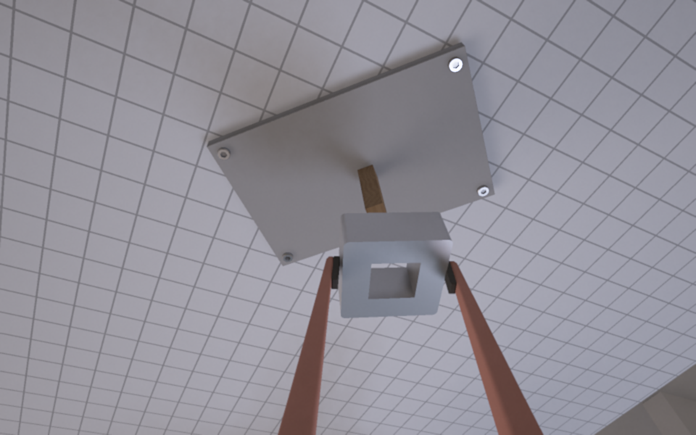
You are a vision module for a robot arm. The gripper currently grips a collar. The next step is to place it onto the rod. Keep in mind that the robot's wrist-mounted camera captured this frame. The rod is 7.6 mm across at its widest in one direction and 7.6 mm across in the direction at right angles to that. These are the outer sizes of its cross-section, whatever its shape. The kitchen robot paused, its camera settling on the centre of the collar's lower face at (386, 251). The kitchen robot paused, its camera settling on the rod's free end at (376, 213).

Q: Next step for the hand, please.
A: Turn the collar 22 degrees counterclockwise, as seen from its tail end. Then push it straight on.
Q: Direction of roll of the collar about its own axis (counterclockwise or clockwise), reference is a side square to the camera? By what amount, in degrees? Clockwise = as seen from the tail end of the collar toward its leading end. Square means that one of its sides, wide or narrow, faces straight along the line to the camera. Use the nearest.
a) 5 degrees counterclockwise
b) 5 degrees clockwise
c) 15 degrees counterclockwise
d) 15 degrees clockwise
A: d
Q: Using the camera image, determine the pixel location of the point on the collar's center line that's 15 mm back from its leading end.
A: (393, 280)
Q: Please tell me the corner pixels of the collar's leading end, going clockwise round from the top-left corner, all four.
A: (340, 212), (441, 211), (426, 284), (337, 286)
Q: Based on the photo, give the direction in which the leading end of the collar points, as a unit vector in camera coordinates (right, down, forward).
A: [-0.08, -0.59, 0.80]
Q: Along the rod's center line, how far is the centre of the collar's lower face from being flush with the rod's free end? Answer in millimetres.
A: 26.4 mm
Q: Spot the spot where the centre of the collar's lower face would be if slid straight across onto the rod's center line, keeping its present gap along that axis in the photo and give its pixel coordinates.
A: (386, 255)
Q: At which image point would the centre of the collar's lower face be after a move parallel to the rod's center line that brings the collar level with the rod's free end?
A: (377, 209)
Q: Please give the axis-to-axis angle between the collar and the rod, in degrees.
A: 0 degrees
